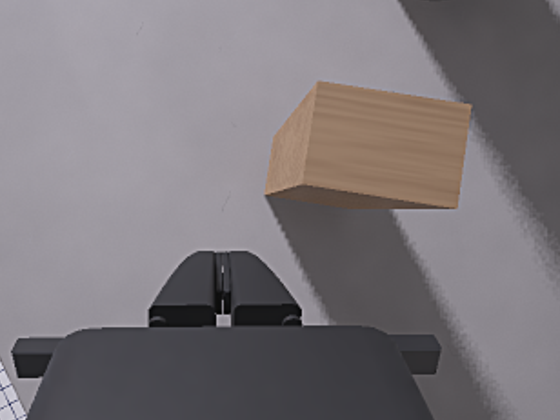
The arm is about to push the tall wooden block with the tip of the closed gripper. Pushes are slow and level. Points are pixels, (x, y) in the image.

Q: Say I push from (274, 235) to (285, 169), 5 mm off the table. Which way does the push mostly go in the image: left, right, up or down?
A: up

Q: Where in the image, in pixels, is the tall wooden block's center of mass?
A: (338, 162)

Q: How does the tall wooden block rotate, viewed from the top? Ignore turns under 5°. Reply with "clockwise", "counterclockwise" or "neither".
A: clockwise
